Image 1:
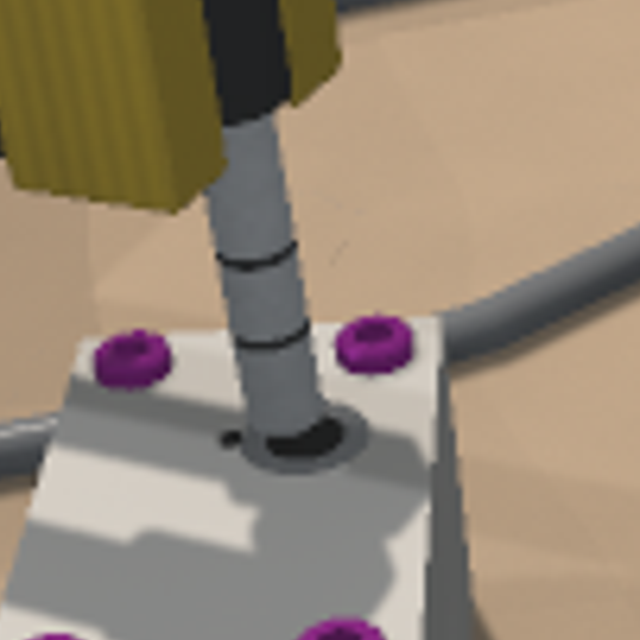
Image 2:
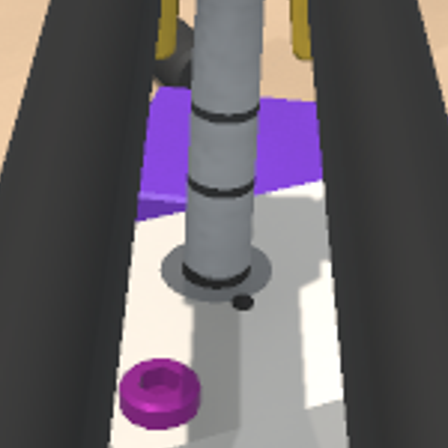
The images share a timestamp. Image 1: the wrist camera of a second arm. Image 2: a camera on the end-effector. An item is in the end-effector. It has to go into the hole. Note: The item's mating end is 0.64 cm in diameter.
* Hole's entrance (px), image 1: [305, 437]
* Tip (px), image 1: [286, 421]
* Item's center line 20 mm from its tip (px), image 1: [249, 211]
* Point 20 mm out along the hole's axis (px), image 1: [272, 222]
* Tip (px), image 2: [216, 266]
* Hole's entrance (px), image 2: [216, 269]
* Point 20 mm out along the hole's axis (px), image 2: [218, 77]
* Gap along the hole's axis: 1.2 mm
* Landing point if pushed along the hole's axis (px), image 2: [216, 278]
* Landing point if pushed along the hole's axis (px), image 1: [288, 434]
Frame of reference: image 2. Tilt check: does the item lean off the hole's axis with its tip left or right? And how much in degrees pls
2° left
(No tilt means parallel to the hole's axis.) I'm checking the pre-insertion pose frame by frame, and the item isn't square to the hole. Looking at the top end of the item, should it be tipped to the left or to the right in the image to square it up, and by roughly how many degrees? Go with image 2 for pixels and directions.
To the left, about 2°
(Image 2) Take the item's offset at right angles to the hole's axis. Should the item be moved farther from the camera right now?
Yes
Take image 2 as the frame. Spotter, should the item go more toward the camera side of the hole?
No
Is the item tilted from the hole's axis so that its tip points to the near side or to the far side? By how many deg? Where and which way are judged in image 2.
0°
